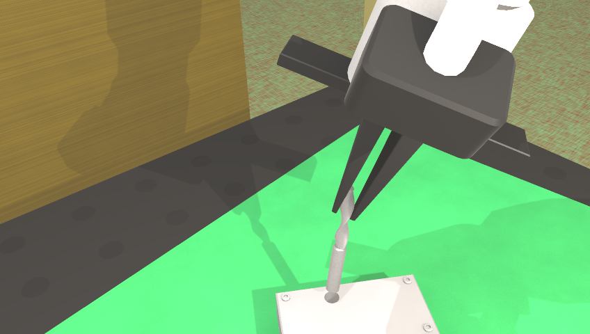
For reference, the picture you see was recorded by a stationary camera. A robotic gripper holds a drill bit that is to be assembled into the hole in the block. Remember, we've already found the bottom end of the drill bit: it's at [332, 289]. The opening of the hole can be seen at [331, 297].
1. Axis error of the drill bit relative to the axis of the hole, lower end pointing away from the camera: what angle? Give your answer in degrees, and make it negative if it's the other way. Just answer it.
-11

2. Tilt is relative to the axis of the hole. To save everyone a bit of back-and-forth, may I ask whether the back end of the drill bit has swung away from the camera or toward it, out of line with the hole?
Away

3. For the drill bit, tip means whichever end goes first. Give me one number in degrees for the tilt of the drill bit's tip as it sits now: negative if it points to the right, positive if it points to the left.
+7°

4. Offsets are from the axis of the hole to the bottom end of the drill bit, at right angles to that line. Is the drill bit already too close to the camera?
Yes

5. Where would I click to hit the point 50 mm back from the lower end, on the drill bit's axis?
[345, 213]

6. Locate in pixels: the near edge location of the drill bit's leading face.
[332, 293]

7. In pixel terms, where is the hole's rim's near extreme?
[331, 303]

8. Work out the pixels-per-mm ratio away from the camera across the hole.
1.4

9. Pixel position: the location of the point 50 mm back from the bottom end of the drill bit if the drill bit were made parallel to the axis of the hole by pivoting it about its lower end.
[333, 223]

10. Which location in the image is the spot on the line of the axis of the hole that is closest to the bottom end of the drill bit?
[332, 286]

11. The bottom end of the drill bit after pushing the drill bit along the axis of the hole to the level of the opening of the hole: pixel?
[332, 300]

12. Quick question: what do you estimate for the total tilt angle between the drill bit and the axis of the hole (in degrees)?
13 degrees
